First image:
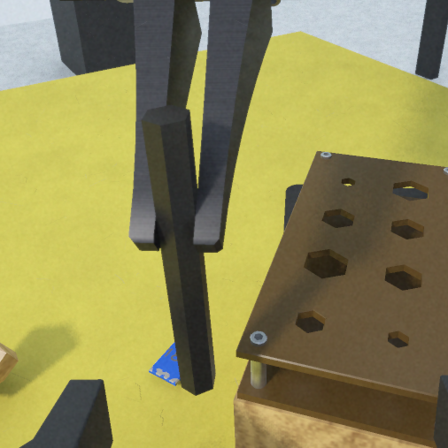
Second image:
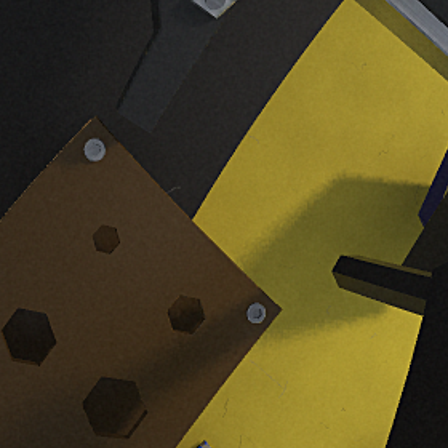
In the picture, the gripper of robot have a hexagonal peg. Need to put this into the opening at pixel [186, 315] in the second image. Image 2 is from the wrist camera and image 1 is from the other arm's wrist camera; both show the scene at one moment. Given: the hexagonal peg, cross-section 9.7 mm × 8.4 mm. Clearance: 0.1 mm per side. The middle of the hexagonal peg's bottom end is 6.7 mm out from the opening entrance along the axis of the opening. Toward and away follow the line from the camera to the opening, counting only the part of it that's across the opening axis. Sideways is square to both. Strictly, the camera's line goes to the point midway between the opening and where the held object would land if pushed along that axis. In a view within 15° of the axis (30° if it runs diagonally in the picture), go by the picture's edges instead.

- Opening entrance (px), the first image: (310, 321)
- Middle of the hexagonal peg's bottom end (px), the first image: (198, 380)
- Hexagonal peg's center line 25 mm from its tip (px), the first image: (190, 311)
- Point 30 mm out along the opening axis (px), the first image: (315, 245)
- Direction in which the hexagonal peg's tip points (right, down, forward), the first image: [0.04, 0.85, 0.52]
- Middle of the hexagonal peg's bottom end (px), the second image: (348, 271)
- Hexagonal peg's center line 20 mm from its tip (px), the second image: (388, 283)
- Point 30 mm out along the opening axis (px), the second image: (218, 344)
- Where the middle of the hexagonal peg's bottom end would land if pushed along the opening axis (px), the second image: (336, 268)
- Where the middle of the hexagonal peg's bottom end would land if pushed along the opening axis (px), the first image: (200, 396)
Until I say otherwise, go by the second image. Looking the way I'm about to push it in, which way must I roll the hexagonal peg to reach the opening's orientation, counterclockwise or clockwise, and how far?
Clockwise, 12°.
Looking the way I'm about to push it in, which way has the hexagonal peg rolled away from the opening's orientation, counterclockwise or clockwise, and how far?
Counterclockwise, 12°.
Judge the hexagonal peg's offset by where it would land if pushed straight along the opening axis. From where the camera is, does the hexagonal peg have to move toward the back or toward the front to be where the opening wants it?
front
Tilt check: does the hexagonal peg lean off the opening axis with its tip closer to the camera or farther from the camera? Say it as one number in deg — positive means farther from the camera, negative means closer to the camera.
-1
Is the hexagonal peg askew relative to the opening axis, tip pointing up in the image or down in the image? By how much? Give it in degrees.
1° up
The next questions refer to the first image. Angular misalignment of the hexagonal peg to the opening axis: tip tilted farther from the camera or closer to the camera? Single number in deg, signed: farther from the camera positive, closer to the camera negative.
0
